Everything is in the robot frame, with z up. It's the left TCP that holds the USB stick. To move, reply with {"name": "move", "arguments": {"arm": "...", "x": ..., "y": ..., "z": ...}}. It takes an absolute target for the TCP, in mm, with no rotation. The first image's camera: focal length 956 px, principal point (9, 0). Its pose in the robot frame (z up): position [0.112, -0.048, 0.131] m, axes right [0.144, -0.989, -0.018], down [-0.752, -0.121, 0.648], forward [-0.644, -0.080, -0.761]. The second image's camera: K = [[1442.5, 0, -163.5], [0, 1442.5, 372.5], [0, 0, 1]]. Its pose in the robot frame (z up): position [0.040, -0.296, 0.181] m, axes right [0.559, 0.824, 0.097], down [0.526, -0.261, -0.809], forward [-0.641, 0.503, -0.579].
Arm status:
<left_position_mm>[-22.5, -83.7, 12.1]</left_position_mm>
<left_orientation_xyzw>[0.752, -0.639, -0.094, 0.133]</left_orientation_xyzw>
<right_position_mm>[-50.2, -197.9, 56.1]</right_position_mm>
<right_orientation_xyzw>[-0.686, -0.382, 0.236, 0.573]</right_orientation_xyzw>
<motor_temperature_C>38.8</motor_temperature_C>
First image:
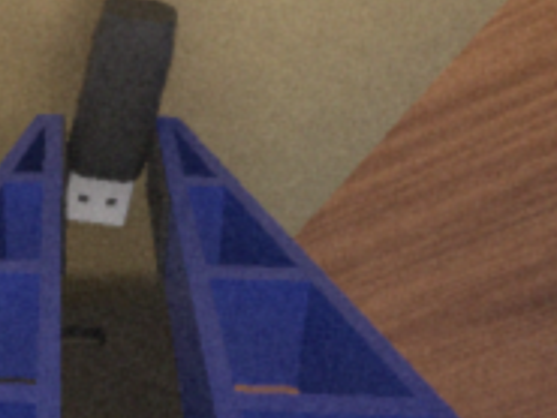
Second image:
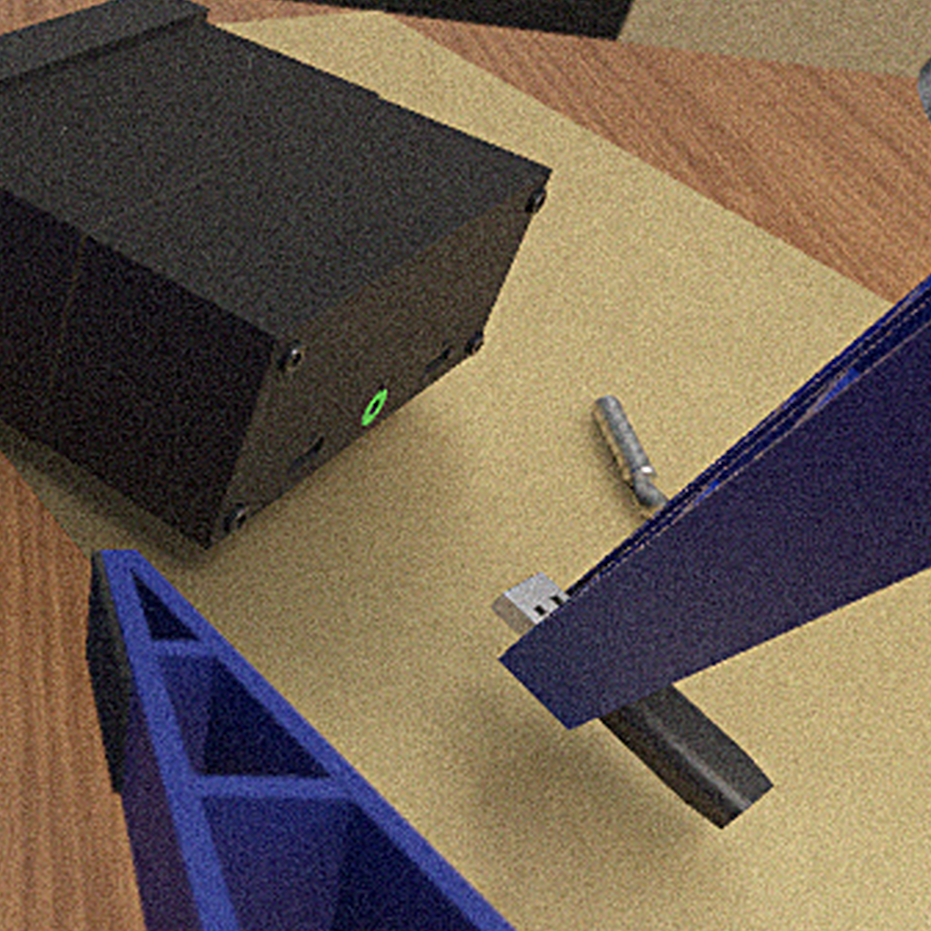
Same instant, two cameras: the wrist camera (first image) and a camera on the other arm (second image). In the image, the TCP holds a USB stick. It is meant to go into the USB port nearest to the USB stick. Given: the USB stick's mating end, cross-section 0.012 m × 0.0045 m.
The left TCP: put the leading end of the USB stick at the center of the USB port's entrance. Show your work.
Now at [-22.5, -83.7, 12.1]
Move by [-43.0, -5.4, 0.3]
x: -22.5 - 43.0 = -65.5
y: -83.7 - 5.4 = -89.1
z: 12.1 + 0.3 = 12.4
=> {"name": "move", "arguments": {"arm": "left", "x": -65.5, "y": -89.1, "z": 12.4}}
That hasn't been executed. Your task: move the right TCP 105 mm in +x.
{"name": "move", "arguments": {"arm": "right", "x": 54.8, "y": -197.9, "z": 56.1}}
